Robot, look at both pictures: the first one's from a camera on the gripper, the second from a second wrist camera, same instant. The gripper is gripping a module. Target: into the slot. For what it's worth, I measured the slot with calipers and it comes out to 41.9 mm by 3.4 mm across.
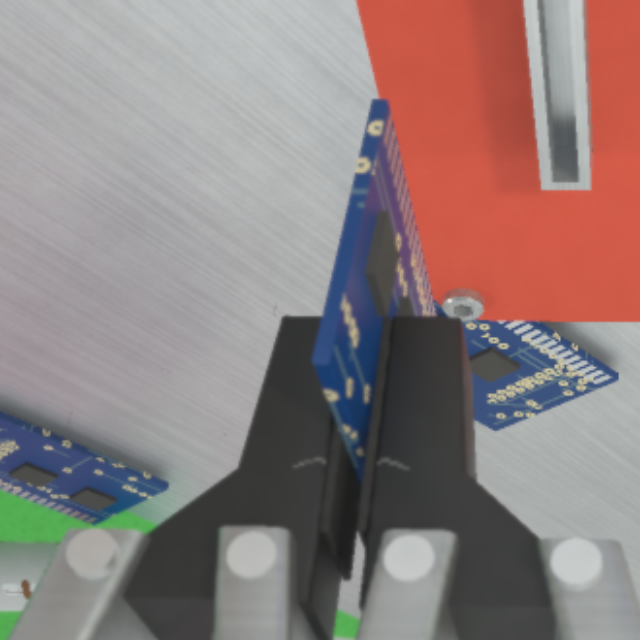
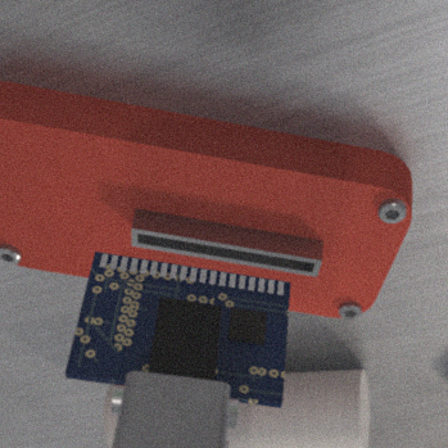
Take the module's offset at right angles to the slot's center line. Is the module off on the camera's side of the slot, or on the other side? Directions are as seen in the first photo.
the other side
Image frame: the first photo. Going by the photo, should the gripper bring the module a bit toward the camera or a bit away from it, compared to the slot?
A bit toward the camera, 8.5 mm.
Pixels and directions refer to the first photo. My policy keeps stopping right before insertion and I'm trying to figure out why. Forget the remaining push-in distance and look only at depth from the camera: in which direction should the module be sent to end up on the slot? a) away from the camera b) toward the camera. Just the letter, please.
b
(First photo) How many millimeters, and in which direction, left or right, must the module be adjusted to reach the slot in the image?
14.4 mm, right
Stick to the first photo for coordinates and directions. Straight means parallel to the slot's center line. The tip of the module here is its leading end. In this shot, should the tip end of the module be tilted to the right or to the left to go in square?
It should be tilted to the left.
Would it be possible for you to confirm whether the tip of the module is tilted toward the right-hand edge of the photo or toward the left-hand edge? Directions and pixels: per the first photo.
It is tilted toward the right-hand edge.
